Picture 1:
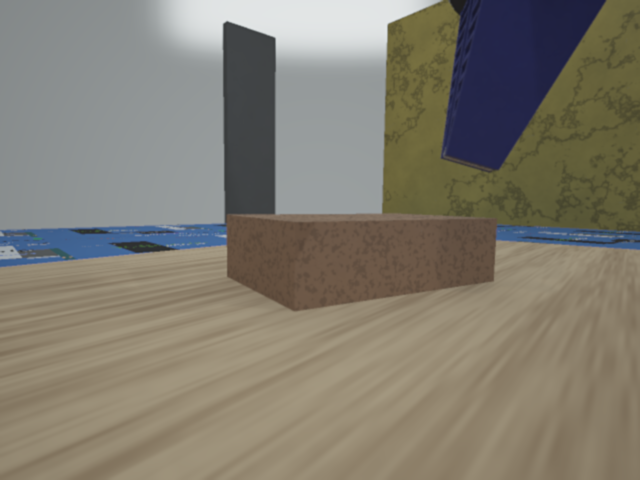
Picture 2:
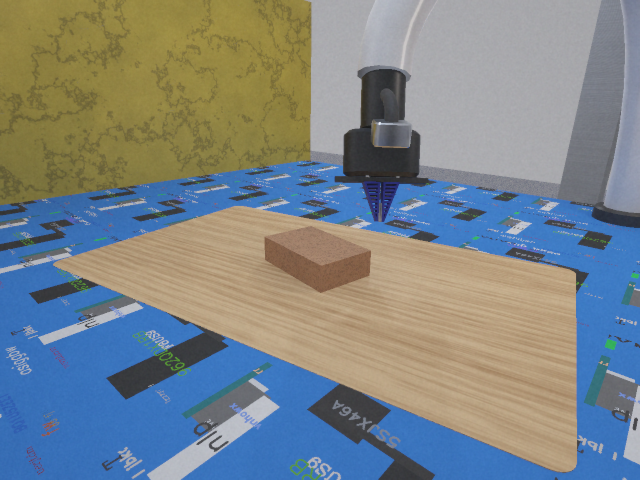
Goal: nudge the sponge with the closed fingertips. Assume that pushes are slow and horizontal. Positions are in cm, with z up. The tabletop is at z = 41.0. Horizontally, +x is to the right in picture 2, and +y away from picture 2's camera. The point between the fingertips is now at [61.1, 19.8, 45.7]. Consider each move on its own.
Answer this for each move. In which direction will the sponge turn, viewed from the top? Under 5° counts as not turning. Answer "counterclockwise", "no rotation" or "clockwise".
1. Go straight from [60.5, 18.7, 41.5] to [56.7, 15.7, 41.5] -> clockwise
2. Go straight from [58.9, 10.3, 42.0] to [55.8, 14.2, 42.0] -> no rotation
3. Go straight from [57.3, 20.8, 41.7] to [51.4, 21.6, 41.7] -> counterclockwise
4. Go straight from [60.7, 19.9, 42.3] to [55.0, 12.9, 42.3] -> clockwise
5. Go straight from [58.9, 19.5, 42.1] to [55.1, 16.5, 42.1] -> clockwise
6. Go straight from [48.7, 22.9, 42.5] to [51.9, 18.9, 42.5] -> no rotation
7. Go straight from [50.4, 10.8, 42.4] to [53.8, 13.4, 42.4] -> counterclockwise
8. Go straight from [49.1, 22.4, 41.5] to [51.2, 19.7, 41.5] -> no rotation
